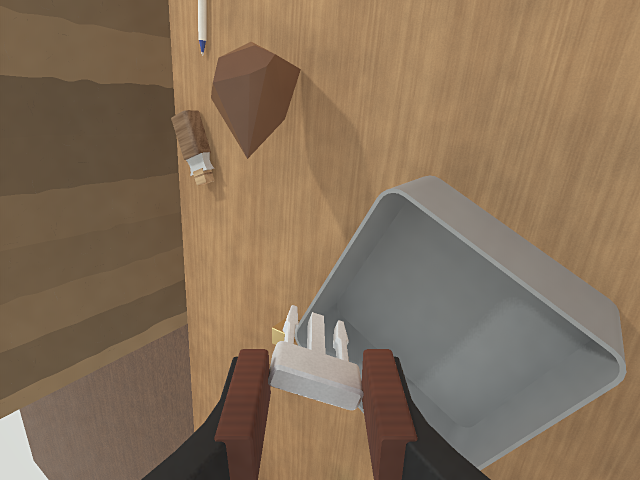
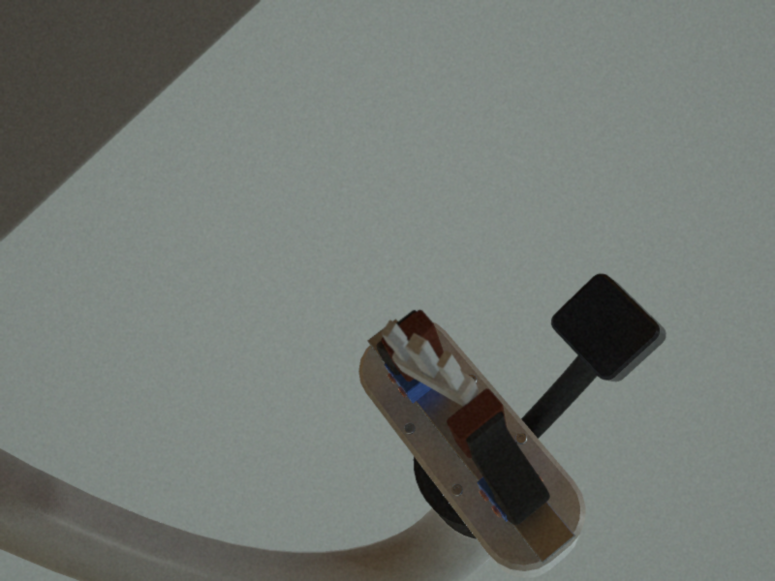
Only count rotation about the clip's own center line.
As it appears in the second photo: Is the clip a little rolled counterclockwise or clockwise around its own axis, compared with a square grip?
counterclockwise
